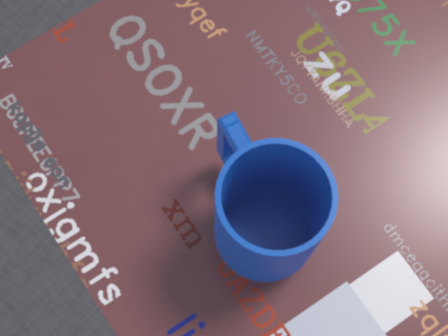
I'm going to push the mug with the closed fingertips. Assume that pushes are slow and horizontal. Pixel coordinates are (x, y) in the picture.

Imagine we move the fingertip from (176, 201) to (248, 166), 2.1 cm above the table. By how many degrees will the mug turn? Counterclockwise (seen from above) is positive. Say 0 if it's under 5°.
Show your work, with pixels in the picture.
In the picture, it goes mostly right.
The center of mass is at (264, 209). Projected to the push's height, it's at (263, 216).
The push's line passes above the center of mass.
Pushing right, above the center of mass, turns it clockwise.
Answer: -19
